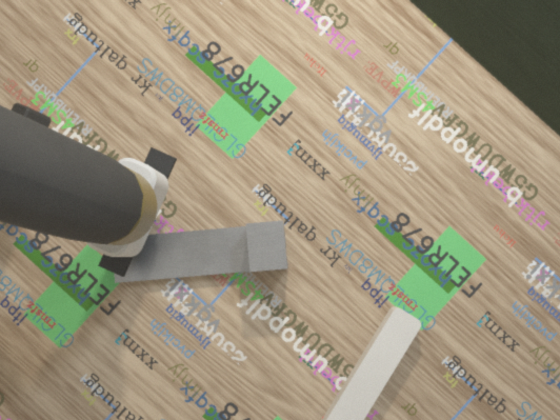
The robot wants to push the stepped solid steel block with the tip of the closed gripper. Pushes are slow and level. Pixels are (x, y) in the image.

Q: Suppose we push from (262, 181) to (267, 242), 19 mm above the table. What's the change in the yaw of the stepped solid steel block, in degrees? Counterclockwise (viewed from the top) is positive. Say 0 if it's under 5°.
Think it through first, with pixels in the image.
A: In the image, it goes mostly down.
The center of mass is at (228, 250).
The push's line passes right of the center of mass.
Pushing down, right of the center of mass, turns it clockwise.
Answer: -20
